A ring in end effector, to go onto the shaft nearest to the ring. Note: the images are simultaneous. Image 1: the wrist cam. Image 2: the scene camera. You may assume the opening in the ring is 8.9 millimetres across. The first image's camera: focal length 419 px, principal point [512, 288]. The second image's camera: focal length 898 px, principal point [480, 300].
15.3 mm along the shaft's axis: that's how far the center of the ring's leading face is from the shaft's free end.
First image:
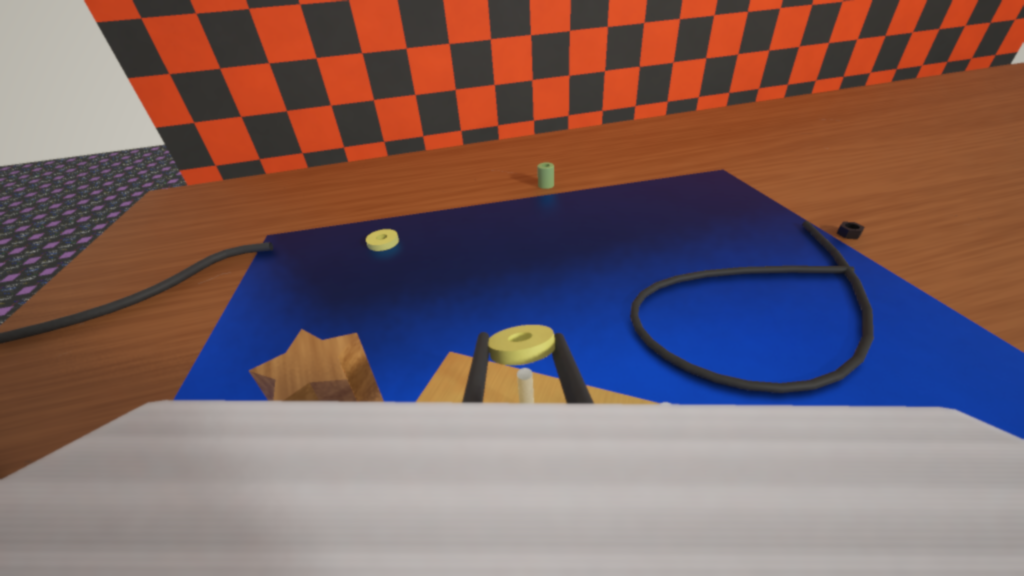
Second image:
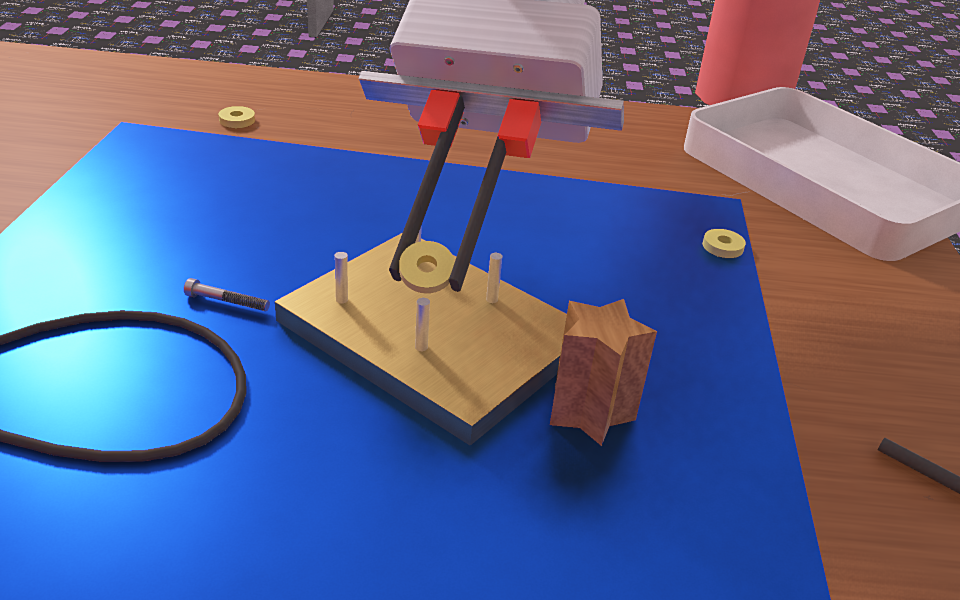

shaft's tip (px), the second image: [423, 301]
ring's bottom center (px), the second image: [426, 270]
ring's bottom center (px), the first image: [522, 350]
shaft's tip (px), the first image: [524, 373]
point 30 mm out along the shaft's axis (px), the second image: [425, 245]
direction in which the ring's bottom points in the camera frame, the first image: [0.17, 0.96, 0.24]
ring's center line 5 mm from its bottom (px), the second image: [426, 264]
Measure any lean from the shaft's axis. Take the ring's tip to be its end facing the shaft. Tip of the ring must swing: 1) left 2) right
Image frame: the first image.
1
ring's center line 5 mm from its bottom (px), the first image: [520, 338]
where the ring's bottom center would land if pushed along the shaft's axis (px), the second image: [425, 298]
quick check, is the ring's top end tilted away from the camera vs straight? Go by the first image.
yes
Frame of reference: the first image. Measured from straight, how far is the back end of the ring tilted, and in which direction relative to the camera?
23°, away from the camera
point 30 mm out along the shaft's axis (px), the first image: [520, 315]
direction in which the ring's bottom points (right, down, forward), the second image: [-0.05, 0.51, 0.86]
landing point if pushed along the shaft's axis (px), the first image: [524, 379]
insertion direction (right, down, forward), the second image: [-0.07, 0.81, 0.59]
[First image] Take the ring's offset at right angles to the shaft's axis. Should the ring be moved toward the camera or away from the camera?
away from the camera
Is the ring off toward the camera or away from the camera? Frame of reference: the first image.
toward the camera
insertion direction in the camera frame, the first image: [0.07, 0.80, 0.60]
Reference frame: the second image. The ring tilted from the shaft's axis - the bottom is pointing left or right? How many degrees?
right, 2 degrees
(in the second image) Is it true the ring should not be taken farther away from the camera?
Yes
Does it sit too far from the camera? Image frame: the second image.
Yes.
